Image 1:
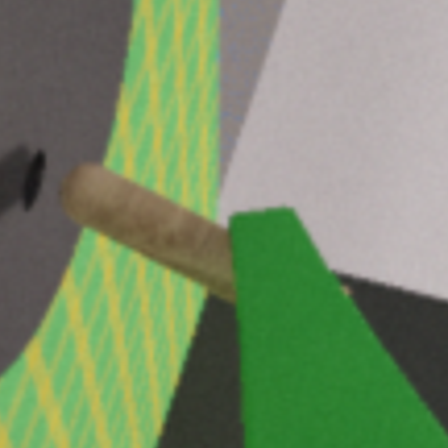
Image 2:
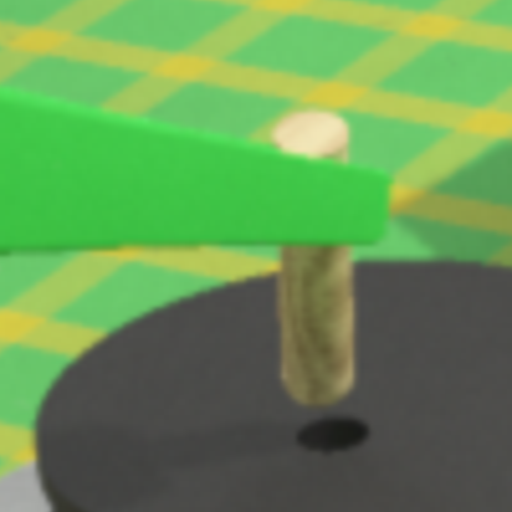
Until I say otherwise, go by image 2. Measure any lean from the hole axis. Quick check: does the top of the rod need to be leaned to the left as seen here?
Yes.
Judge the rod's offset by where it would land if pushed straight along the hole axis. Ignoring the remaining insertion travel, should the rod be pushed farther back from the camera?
No.
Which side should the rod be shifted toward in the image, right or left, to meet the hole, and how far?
Right, 1 mm
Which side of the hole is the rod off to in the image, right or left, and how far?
Left, 1 mm
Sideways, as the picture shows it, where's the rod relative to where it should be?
Too far left
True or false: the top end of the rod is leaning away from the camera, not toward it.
False
